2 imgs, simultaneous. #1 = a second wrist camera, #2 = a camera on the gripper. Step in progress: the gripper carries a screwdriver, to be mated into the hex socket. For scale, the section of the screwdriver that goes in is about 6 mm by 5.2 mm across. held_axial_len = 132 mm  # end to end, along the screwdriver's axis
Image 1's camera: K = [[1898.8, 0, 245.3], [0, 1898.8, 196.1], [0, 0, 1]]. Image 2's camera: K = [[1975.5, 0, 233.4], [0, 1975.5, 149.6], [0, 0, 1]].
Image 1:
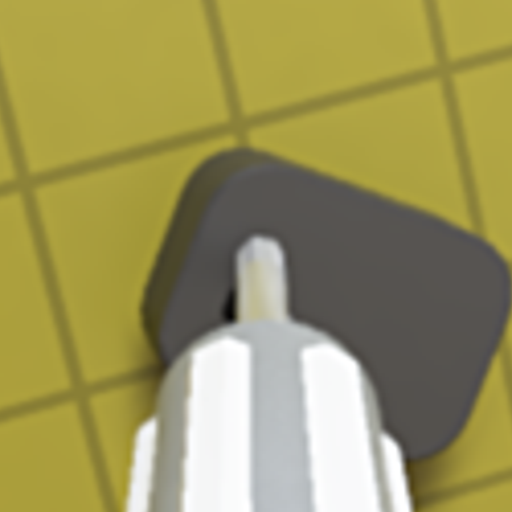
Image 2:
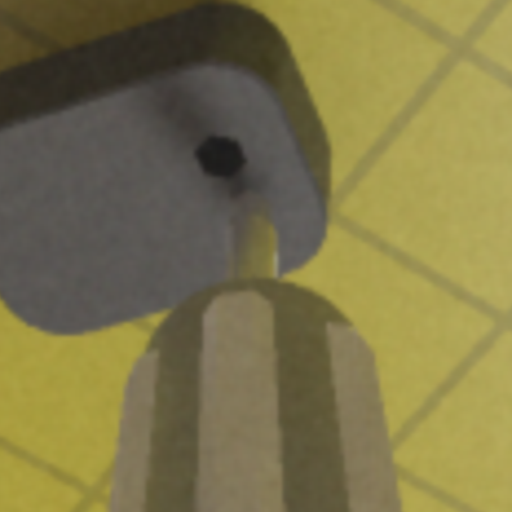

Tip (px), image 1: (260, 256)
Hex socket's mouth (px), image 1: (245, 308)
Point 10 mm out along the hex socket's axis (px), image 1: (262, 326)
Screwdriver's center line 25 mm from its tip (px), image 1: (262, 323)
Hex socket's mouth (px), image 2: (220, 156)
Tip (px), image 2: (250, 211)
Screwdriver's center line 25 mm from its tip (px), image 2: (252, 281)
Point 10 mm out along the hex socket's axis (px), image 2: (214, 198)
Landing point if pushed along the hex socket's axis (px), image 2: (251, 202)
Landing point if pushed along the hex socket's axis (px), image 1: (257, 253)

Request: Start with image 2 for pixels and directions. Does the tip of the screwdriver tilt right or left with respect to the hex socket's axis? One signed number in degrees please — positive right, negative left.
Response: -2

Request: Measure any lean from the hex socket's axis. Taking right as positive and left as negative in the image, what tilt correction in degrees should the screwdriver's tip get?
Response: 2°

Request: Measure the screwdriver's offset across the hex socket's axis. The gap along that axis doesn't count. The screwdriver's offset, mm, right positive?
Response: 4.6 mm

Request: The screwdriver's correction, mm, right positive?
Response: -4.6 mm

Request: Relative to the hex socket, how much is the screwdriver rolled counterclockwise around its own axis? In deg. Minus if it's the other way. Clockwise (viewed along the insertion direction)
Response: -19

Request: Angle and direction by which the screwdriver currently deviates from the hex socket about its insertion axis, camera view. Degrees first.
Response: 19° clockwise

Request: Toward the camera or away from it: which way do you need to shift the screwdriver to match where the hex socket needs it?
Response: Toward

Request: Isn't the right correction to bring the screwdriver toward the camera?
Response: Yes

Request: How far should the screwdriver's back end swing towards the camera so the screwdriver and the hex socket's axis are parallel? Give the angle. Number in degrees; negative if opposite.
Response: -14

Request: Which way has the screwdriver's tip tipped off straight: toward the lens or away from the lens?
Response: Away from the lens, by 14°.
